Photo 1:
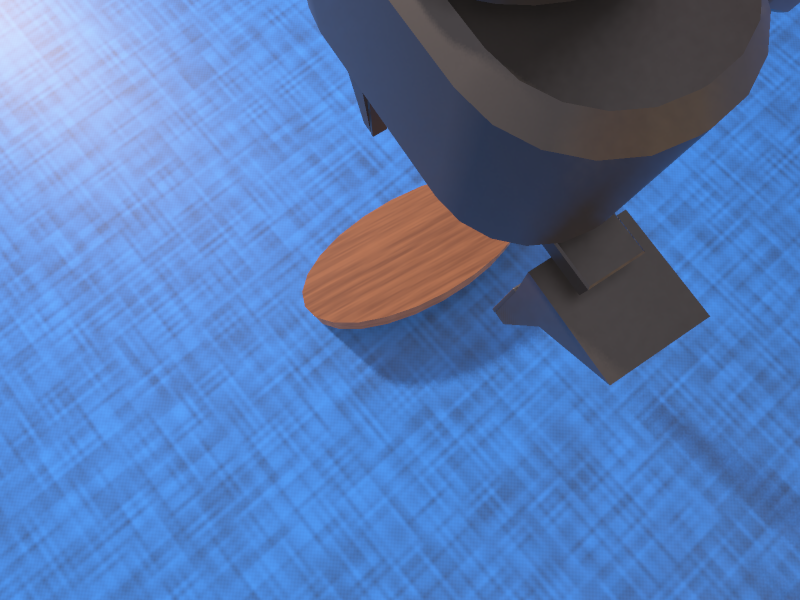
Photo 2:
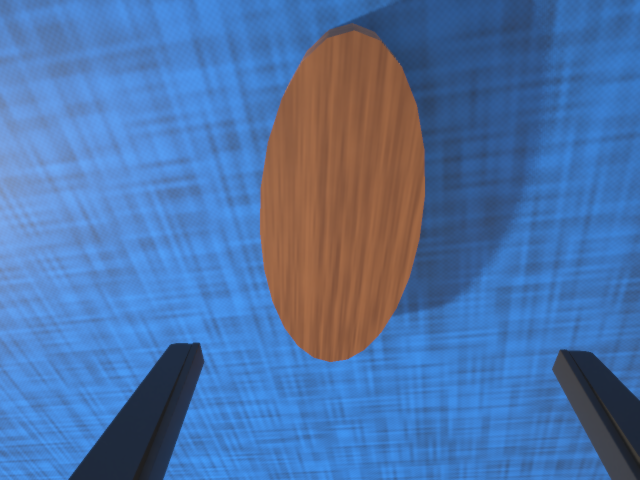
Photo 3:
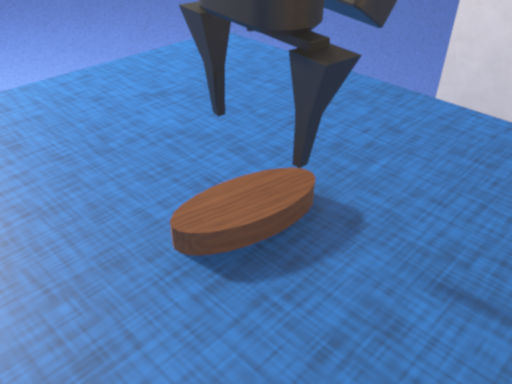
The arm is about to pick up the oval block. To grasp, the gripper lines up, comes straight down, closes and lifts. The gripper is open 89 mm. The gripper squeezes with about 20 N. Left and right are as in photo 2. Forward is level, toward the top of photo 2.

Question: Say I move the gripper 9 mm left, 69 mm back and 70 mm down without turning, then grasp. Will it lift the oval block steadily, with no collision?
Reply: No

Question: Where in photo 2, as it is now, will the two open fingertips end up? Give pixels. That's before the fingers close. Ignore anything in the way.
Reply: (244, 343) and (429, 346)

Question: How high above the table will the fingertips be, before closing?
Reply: 13 mm

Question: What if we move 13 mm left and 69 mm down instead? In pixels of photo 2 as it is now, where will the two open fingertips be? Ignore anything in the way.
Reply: (217, 220) and (444, 221)

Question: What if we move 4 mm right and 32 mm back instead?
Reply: (233, 428) and (537, 436)

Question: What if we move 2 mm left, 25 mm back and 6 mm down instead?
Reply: (214, 394) and (515, 402)
